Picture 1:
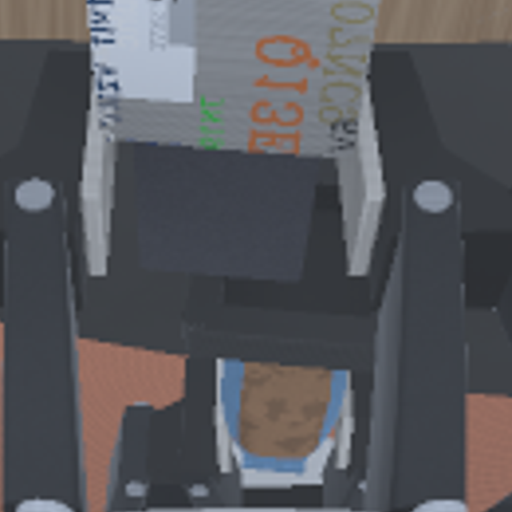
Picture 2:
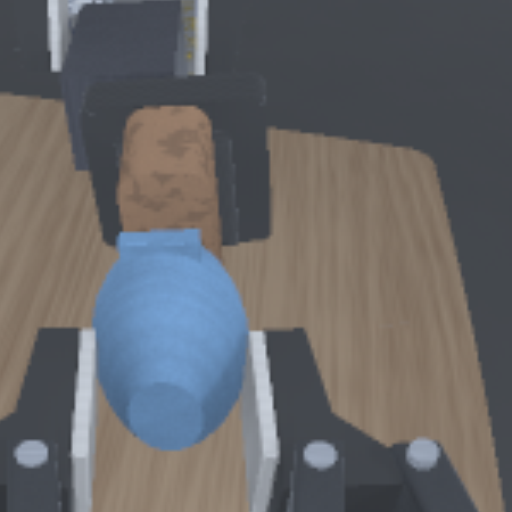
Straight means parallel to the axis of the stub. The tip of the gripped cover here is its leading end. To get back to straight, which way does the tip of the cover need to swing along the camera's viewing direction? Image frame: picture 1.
Away from the camera

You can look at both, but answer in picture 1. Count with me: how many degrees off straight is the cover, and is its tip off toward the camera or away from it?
2 degrees, toward the camera.

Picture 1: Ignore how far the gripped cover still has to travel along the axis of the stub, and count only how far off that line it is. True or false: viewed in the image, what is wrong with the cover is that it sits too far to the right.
True

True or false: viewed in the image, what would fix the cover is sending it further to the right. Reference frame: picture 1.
False
